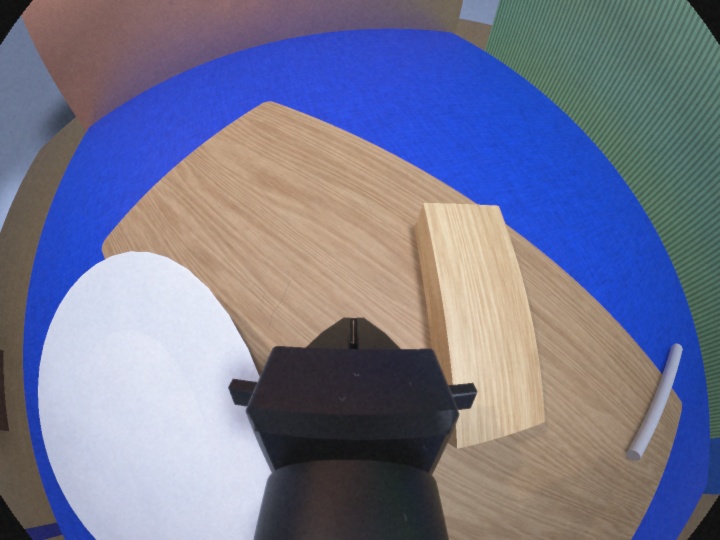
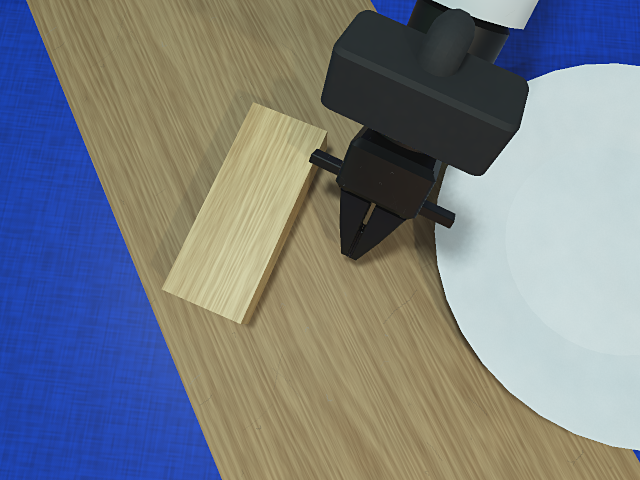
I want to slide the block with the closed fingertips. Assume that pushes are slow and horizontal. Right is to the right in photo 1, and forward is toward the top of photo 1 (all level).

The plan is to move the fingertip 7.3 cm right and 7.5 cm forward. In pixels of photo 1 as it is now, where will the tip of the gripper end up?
(463, 211)

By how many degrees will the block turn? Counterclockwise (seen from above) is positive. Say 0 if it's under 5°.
-29

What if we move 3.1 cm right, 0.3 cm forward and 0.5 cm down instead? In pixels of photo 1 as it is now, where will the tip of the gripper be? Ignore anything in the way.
(411, 321)

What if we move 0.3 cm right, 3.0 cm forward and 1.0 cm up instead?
(360, 264)

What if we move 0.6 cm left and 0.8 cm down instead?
(343, 328)

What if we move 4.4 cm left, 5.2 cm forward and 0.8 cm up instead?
(278, 230)
